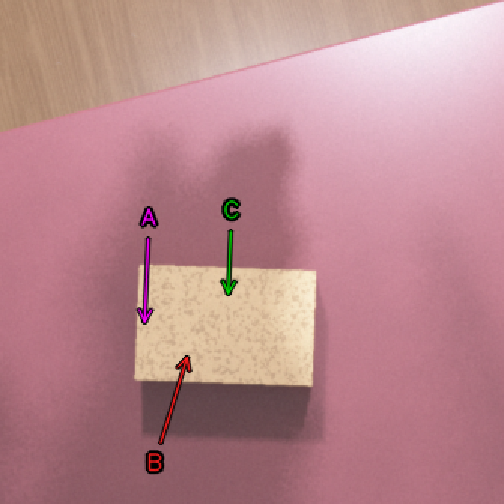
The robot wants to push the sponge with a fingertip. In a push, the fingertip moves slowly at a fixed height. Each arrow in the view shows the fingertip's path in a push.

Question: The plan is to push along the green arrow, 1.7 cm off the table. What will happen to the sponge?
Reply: It slides along with almost no turn.
